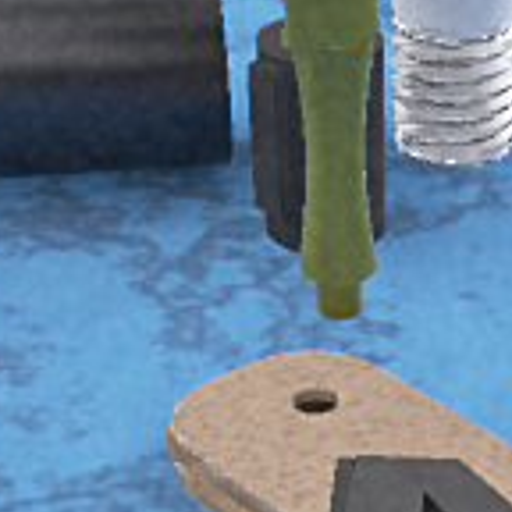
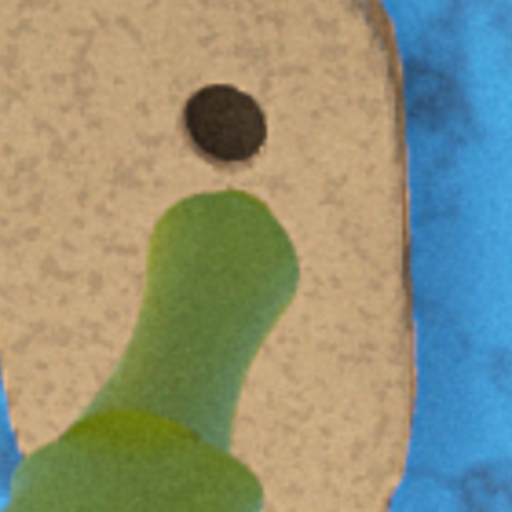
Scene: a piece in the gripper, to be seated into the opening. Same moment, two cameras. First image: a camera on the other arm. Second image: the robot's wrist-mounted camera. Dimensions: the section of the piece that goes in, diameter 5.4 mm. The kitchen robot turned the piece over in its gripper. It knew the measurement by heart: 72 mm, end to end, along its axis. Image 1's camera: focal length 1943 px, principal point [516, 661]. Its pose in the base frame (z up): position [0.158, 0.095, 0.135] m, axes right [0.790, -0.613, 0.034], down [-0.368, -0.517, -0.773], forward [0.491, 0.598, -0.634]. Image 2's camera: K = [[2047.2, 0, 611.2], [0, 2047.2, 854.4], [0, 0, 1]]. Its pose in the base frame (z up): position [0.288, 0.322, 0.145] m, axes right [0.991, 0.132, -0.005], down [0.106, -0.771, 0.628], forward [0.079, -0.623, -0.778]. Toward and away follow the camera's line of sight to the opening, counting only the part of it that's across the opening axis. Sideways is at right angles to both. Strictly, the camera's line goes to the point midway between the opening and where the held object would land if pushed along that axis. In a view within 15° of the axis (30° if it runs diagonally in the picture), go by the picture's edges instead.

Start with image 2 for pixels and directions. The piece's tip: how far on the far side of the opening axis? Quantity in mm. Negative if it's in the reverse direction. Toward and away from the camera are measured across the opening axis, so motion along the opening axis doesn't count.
1
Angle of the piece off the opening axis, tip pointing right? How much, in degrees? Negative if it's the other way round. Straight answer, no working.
0
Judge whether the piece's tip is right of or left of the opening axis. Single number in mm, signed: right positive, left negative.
3
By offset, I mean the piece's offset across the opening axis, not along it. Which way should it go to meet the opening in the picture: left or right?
Left
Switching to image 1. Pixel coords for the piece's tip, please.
[339, 309]
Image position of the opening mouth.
[315, 400]
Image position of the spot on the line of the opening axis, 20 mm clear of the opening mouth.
[310, 253]
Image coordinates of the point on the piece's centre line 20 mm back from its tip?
[335, 152]
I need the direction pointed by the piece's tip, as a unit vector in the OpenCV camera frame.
[-0.03, 0.77, 0.64]
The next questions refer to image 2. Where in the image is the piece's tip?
[237, 229]
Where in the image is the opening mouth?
[223, 128]
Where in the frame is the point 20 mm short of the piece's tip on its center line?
[184, 370]
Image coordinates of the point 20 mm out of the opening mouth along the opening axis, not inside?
[172, 246]
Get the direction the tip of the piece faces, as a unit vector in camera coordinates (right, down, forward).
[0.01, -0.63, 0.78]
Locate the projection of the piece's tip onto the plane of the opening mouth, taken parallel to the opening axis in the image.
[264, 157]
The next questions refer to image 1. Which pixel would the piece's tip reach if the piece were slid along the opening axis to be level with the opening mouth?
[341, 399]
